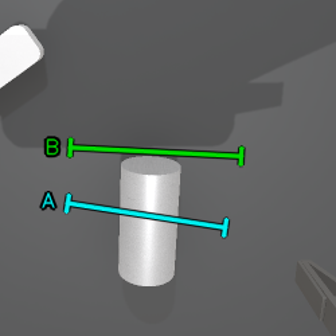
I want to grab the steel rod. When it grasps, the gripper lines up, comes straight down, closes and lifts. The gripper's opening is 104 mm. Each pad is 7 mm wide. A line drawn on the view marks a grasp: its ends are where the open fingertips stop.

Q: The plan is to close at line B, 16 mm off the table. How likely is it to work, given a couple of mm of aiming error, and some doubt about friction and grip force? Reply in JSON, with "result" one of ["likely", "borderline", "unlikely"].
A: {"result": "unlikely"}
